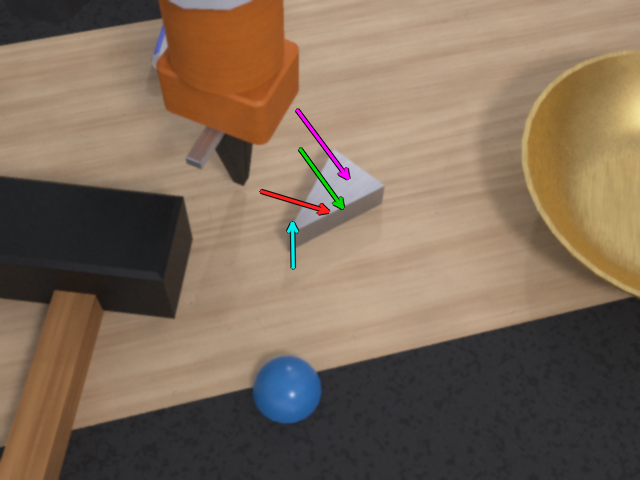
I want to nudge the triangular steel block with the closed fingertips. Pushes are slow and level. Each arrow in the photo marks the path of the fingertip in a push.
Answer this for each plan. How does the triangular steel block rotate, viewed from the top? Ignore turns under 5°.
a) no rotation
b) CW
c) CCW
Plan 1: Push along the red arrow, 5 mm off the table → c
